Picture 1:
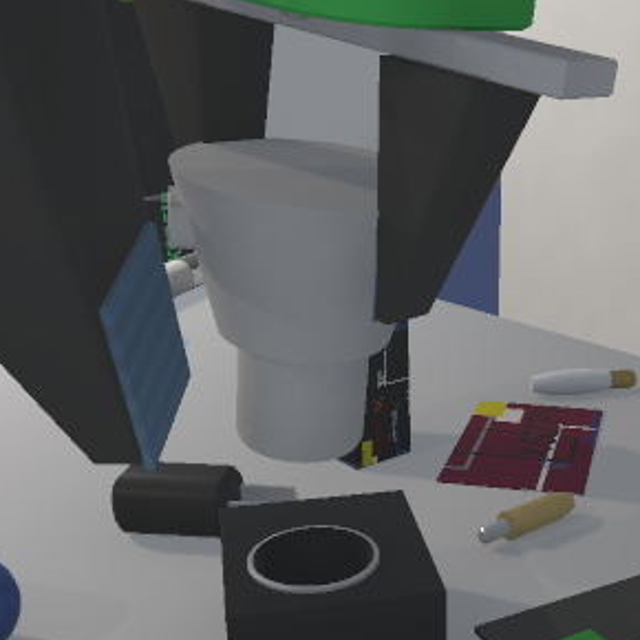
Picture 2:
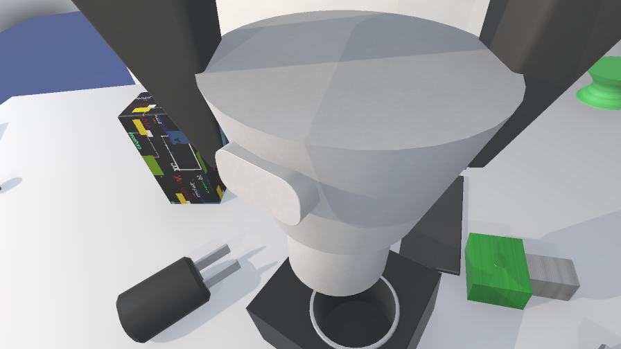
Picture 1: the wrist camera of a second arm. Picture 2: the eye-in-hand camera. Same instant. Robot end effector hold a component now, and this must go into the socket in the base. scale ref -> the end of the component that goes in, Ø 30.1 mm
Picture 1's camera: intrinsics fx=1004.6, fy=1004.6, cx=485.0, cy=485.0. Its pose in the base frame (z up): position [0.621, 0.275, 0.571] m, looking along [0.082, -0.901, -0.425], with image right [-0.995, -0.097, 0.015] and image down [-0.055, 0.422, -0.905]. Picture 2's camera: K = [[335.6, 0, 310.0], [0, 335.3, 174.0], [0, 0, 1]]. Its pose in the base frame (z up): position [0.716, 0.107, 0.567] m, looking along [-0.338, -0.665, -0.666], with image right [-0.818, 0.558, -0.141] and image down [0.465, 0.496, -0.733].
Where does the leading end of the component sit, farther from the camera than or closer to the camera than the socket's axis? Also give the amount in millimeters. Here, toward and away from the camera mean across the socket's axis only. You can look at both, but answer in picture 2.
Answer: 1 mm farther

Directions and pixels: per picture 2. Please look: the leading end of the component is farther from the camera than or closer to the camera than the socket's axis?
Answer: farther

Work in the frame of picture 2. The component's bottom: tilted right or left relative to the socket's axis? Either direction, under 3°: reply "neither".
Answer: left

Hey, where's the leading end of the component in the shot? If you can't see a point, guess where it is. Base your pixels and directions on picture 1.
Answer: (300, 433)

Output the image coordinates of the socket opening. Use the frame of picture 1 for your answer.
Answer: (313, 555)

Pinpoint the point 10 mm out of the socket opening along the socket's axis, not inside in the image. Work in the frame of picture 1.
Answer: (311, 520)

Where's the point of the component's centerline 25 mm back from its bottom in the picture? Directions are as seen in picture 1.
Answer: (304, 337)

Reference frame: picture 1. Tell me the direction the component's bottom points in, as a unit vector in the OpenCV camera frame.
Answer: [-0.13, 0.86, 0.50]

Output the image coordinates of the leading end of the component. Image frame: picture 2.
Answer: (336, 253)

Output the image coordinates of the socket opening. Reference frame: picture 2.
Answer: (353, 304)

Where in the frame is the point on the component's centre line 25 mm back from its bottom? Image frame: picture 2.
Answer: (341, 197)

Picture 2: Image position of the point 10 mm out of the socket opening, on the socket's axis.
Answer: (352, 291)

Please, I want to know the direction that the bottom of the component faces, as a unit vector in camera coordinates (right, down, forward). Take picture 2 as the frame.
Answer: [0.00, 0.75, 0.66]

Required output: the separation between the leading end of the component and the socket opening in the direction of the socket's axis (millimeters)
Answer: 32

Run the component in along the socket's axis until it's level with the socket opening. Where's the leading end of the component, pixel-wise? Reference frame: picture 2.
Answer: (344, 302)

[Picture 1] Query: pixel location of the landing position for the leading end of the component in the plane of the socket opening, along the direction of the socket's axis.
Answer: (308, 549)

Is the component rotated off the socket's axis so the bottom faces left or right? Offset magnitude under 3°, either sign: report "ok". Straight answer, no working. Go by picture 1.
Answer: left

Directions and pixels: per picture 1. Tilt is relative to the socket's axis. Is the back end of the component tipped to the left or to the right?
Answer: right
